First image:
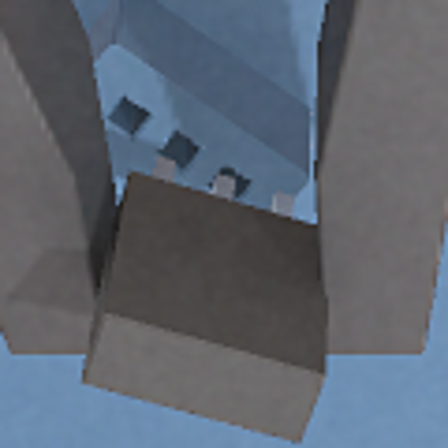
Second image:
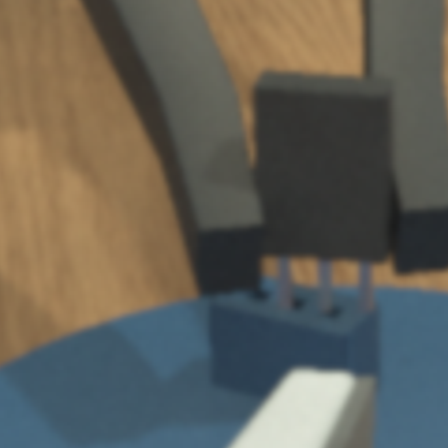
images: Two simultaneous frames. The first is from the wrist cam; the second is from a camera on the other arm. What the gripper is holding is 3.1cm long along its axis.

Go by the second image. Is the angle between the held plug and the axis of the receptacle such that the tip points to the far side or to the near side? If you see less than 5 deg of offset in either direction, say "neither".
neither
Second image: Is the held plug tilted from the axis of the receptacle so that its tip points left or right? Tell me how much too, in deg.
1 deg left
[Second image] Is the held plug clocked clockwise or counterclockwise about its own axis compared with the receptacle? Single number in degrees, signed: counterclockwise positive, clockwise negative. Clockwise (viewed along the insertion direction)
19
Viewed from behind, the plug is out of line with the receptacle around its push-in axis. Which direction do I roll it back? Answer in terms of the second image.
Clockwise
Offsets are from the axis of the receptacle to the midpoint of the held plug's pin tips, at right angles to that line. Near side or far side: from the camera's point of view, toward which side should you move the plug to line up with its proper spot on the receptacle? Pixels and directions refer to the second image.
Far side
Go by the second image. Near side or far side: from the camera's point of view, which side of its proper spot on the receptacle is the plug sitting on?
Near side
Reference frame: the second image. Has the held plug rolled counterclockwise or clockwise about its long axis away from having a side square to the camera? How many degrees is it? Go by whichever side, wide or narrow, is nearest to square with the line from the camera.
10 deg clockwise
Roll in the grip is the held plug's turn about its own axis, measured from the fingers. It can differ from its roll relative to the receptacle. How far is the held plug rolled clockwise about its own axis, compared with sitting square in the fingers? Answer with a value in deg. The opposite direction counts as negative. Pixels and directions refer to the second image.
19
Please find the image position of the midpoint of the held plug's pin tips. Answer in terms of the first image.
(223, 184)
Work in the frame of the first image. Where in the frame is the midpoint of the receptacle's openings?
(179, 152)
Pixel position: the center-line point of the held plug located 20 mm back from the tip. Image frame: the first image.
(211, 305)
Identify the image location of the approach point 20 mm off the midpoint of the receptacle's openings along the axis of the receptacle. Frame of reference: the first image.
(159, 275)
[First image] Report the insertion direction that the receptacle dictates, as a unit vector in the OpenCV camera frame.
[-0.01, -0.49, 0.87]
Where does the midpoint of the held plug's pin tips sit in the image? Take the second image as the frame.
(325, 308)
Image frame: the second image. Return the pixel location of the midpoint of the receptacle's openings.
(294, 302)
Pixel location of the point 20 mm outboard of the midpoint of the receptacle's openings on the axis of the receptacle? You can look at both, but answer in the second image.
(290, 159)
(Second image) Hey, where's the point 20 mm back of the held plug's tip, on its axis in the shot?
(324, 163)
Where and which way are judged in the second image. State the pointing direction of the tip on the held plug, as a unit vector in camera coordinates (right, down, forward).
[-0.07, 0.90, 0.43]
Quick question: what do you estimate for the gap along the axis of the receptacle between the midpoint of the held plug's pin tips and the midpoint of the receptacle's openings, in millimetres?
0.2
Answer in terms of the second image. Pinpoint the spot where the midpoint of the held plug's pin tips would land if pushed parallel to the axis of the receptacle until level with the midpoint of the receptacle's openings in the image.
(325, 310)
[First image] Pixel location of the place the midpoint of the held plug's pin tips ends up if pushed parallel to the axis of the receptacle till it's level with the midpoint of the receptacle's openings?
(223, 182)
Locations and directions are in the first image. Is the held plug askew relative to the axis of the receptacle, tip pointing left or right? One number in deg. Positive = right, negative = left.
-1
